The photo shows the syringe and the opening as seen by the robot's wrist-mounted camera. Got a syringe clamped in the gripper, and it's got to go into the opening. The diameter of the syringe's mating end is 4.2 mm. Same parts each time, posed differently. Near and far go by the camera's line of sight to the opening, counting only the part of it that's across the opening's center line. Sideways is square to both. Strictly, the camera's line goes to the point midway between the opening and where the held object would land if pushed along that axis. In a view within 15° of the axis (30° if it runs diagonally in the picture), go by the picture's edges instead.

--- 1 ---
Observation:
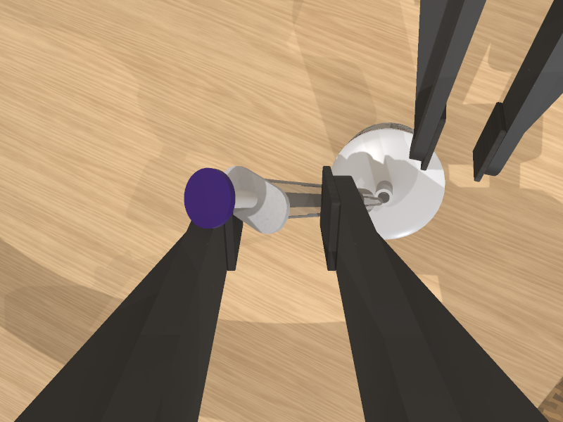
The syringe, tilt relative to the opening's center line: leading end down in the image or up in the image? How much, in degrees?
Down, 13 degrees

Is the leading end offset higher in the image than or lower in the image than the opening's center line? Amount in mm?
Higher, 0.1 mm

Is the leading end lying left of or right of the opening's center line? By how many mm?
Left, 1.7 mm

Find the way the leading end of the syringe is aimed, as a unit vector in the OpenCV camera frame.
[0.51, -0.01, 0.86]

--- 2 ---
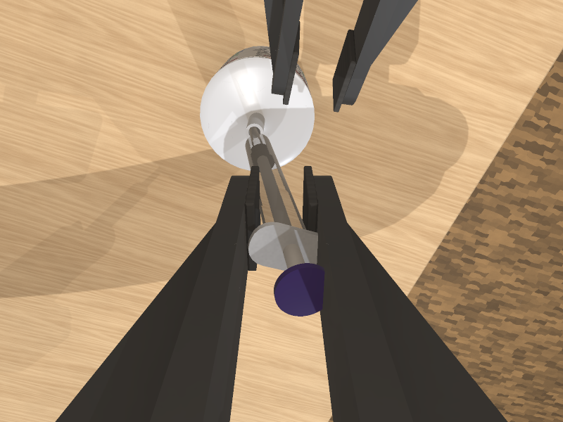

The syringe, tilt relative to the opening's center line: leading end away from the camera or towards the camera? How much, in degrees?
Away, 2 degrees

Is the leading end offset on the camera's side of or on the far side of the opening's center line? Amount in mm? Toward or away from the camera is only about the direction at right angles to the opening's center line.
Camera's side, 1.7 mm

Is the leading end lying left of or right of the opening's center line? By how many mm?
Left, 0.8 mm

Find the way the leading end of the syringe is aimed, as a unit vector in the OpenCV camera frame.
[-0.15, -0.46, 0.88]

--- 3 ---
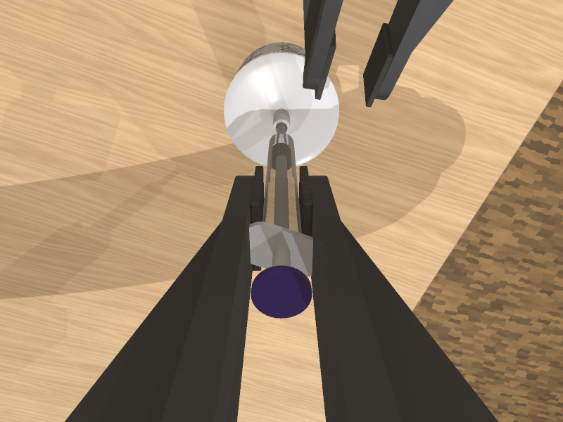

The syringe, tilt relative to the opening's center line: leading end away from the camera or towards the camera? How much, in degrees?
0 degrees

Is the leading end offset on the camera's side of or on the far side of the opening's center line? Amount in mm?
0.0 mm

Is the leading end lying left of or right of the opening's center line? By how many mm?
0.0 mm

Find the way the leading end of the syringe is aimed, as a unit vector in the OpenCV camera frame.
[0.00, -0.46, 0.89]

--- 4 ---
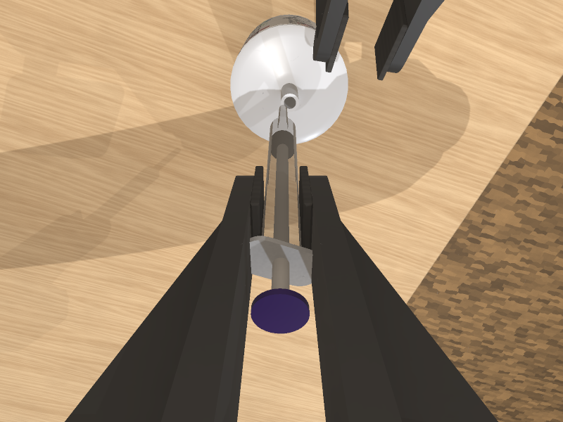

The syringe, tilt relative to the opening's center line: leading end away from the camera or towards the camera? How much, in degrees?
Towards, 5 degrees

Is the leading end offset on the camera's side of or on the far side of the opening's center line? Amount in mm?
Far side, 1.2 mm

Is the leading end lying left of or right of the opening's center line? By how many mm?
Left, 3.0 mm

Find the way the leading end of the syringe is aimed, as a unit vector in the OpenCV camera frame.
[0.01, -0.58, 0.82]

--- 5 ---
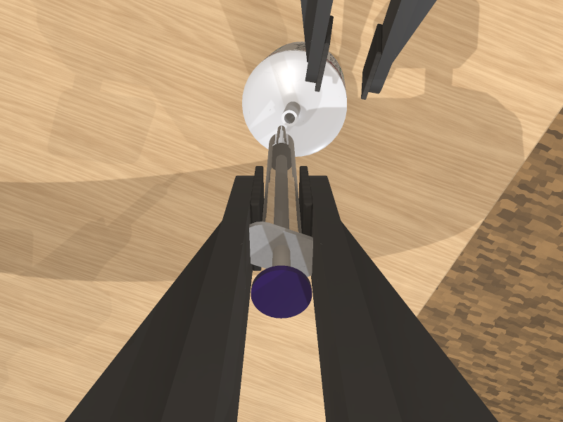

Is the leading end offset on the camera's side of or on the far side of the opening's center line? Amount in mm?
Camera's side, 0.5 mm

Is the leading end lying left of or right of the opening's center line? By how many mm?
Left, 1.6 mm

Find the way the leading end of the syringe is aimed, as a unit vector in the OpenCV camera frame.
[0.00, -0.46, 0.89]
